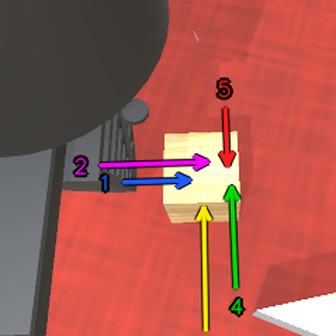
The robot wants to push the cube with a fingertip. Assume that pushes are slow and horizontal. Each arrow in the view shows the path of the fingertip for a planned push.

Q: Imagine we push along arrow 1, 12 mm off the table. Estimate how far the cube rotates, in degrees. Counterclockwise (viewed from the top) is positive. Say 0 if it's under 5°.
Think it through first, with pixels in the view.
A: The push goes from [124, 182] to [189, 180].
In the view, it goes mostly right.
The center of mass is at [202, 179].
The push's line passes through the center of mass.
Pushing right, through the center of mass, slides it with almost no turn.
Answer: 0
